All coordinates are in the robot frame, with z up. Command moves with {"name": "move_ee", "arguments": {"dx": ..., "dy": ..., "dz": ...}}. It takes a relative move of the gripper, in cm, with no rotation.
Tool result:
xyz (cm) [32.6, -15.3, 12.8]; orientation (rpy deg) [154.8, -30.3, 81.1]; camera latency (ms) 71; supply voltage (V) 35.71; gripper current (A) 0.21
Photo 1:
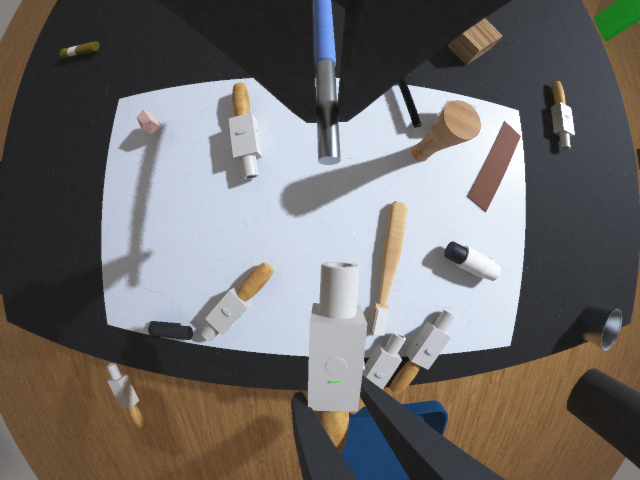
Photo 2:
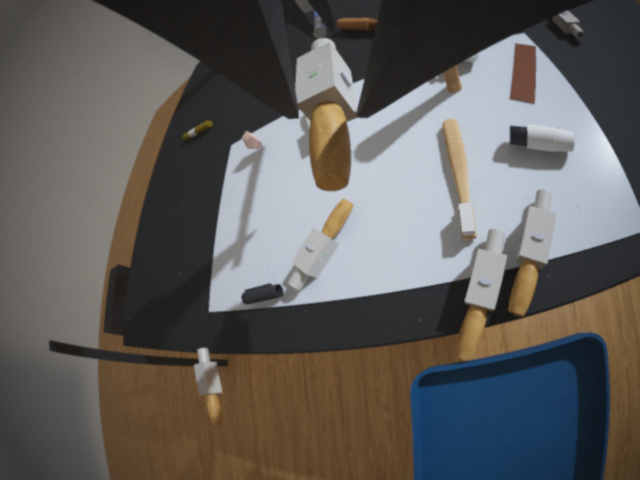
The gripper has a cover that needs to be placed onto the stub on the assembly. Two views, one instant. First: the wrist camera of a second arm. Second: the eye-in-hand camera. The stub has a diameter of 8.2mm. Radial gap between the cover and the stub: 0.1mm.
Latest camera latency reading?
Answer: 71 ms
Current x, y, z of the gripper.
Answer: [32.6, -15.3, 12.8]
